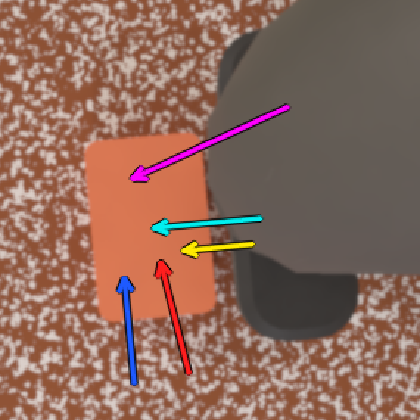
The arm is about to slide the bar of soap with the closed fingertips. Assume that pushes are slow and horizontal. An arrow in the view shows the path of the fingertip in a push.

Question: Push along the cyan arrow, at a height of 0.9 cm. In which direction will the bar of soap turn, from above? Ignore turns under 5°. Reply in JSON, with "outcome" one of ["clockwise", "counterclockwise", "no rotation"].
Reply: {"outcome": "no rotation"}
